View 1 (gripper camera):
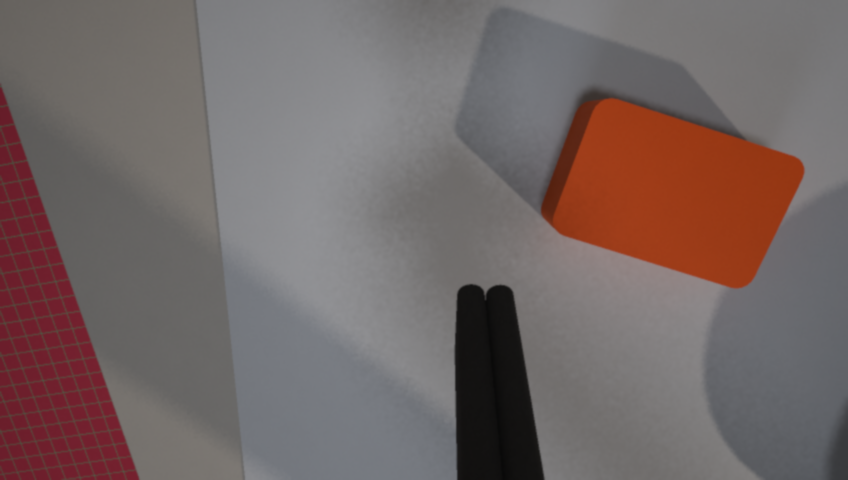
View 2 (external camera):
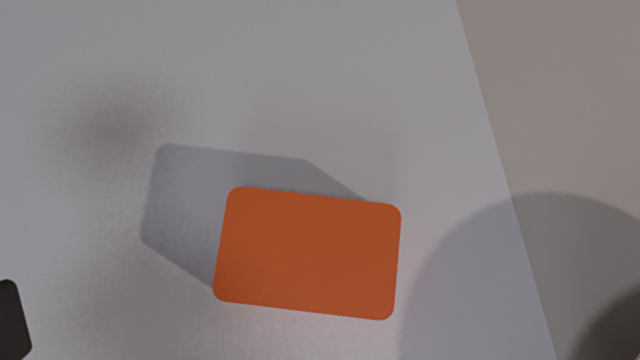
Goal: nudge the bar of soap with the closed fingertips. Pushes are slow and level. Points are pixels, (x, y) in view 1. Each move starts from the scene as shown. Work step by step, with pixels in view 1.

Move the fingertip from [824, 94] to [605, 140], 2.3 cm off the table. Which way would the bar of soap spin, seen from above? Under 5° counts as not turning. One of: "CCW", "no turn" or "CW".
Center of mass: [662, 192]
Looking along the push, its line passes 2.9 cm right of the center of mass.
Pushing on the right turns it counterclockwise.
Answer: CCW

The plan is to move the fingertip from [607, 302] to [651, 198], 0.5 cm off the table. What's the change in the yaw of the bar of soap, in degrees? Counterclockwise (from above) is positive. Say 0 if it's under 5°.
Center of mass: [662, 192]
The line of the push goes through the center of mass.
That leaves almost no lever to turn it.
Answer: 0

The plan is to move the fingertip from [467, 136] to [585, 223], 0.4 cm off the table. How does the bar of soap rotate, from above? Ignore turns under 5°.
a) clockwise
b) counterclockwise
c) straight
Center of mass: [662, 192]
Looking along the push, its line passes 3.1 cm right of the center of mass.
Pushing on the right turns it counterclockwise.
Answer: b
